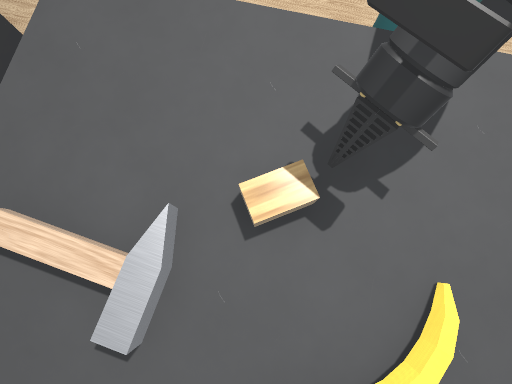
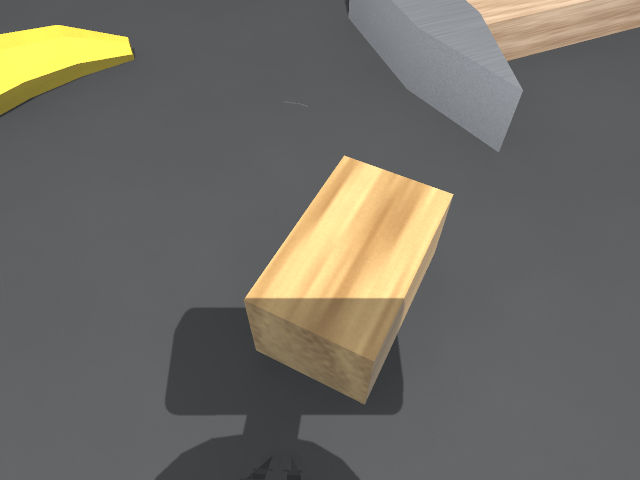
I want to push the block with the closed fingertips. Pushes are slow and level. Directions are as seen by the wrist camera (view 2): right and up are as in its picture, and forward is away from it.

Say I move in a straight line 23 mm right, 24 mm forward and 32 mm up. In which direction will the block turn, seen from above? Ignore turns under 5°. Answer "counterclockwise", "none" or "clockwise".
counterclockwise

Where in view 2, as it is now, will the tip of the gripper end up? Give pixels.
(365, 329)

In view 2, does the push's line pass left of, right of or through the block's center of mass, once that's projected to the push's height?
Right of it

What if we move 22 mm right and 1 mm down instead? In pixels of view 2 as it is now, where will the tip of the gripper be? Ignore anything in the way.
(370, 476)
